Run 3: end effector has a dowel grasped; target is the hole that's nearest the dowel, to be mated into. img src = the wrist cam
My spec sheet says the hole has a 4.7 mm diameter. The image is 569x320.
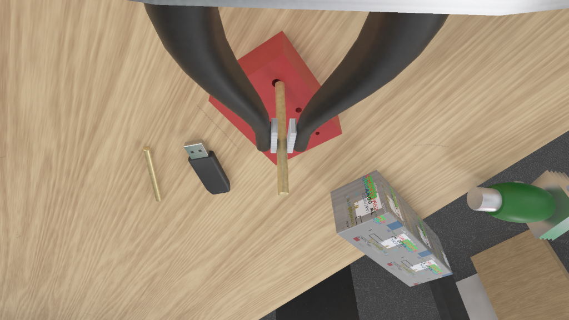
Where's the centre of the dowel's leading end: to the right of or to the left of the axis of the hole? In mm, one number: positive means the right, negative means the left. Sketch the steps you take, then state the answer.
Leading end at (279, 83), hole at (276, 83)
Gap along the axis ≈ 0.7 mm
Pushed straight in, it lands at (279, 82)
Its miss has a component of 2.9 px to the right
Scale that way ≈ 2.13 px/mm
Offset = 2.9 / 2.13 = 1.4 mm
So: 1.4
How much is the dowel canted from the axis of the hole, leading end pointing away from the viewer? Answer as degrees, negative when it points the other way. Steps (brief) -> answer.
If it were straight, the dowel would be seen about 34° from end-on
It's seen about 51° from end-on
Its rear end leans 51 - 34 = 17° away from the viewer, so its leading end points toward the viewer
So: -17
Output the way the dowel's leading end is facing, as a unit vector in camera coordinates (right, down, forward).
[-0.04, -0.90, 0.44]
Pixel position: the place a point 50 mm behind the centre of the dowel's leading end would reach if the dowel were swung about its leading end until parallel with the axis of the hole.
(282, 161)
